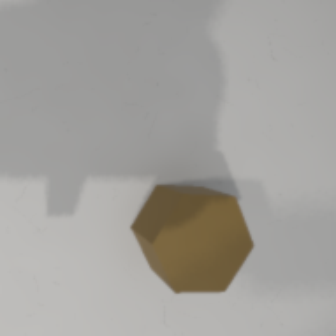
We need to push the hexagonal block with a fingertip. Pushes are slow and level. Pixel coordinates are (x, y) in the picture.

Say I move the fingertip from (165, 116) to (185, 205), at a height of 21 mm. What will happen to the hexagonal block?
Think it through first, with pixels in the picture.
In the picture, it goes mostly down.
The center of mass is at (190, 235).
The push's line passes through the center of mass.
Pushing down, through the center of mass, slides it with almost no turn.
Answer: It slides along with almost no turn.
